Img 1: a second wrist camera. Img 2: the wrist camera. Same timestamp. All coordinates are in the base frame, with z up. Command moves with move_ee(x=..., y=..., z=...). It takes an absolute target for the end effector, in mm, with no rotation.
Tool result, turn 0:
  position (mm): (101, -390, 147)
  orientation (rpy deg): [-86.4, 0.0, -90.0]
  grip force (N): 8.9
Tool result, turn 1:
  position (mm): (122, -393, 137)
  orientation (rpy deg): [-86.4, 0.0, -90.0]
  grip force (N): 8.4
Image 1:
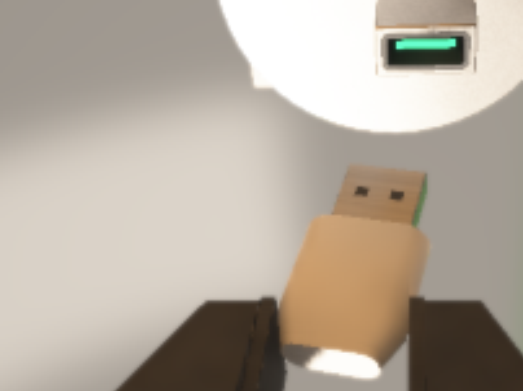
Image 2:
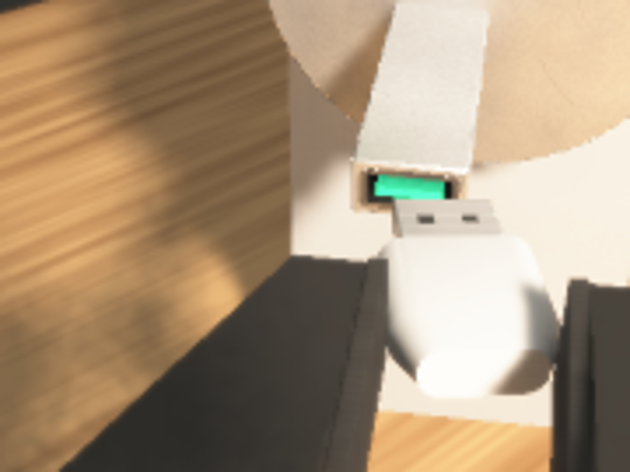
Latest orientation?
[-86.4, 0.0, -90.0]
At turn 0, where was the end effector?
(101, -390, 147)
